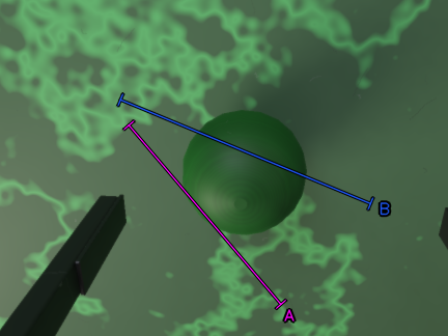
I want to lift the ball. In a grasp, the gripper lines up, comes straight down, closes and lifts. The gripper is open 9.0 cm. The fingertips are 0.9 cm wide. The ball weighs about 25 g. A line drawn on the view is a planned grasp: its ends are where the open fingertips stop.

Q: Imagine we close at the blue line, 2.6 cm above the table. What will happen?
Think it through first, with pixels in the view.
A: Open fingertips: [120, 99] and [370, 203]
Way in: clear.
The fingers overlap it by 1.6 cm from their tips.
Width at the pads: 3.9 cm
Once gripped, the pads press on it about 20° from head-on.
Weight: about 25 g
Center of mass: [244, 171], 0.9 cm horizontally from the middle of where it's gripped
The pads can hold that.
Answer: It's held firmly, and lifts cleanly.
